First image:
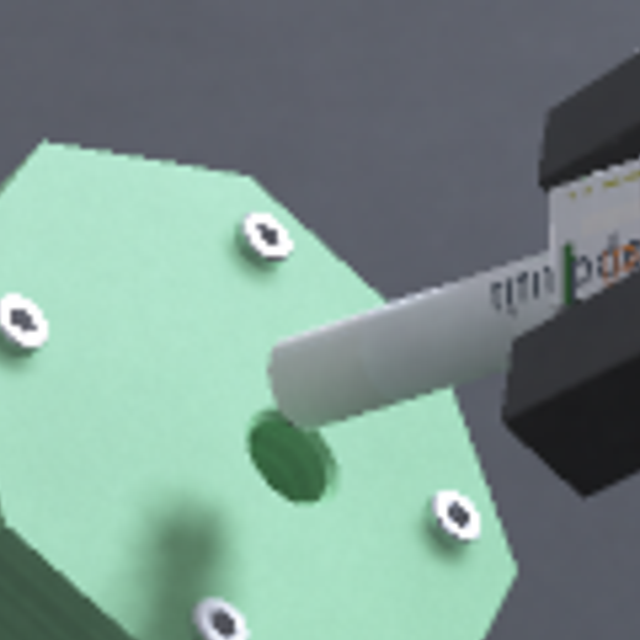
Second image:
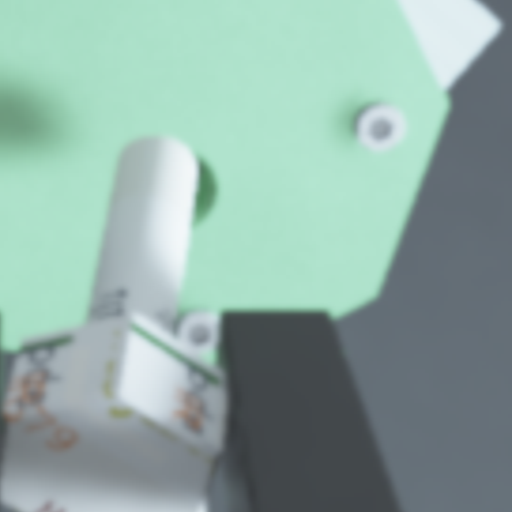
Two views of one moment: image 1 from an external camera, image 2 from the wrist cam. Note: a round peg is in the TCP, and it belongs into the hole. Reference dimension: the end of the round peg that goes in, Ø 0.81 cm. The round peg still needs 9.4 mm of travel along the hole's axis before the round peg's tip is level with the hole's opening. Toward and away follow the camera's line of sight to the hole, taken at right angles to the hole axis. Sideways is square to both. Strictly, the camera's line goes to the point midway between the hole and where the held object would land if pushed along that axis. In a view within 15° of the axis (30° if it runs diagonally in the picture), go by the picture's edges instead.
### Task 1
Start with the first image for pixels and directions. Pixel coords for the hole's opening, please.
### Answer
[293, 457]
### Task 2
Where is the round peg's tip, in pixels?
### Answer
[298, 384]
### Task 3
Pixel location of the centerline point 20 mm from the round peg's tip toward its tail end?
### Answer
[488, 323]
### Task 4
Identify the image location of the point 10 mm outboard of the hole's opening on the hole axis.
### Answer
[363, 396]
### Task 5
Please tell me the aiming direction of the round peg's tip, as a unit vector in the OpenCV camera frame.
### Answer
[-0.77, 0.27, 0.58]
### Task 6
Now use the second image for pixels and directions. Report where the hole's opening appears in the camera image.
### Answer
[171, 190]
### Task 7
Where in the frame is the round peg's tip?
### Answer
[155, 168]
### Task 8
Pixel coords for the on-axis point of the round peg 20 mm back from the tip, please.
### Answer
[133, 298]
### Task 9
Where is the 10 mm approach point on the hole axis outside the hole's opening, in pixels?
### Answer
[179, 225]
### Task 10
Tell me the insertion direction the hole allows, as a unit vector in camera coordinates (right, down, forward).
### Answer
[-0.09, -0.41, 0.91]
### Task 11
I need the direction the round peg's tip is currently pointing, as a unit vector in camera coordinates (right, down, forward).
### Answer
[0.09, -0.65, 0.76]
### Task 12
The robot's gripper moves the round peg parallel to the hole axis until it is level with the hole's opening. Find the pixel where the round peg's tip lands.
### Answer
[149, 137]
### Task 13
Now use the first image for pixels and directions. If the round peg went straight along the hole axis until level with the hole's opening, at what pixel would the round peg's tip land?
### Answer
[233, 442]
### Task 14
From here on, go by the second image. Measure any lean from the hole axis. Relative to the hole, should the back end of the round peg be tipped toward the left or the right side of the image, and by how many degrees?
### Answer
Toward the right side, 12.6 degrees
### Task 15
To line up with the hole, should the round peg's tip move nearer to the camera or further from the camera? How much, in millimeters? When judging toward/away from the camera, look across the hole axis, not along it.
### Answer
6 mm further
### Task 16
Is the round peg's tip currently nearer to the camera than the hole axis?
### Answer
yes
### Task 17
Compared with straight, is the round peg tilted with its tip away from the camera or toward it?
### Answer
It's tilted with its tip toward the camera.
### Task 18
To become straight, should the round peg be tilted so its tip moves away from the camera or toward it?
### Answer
It should be tilted so its tip moves away from the camera.
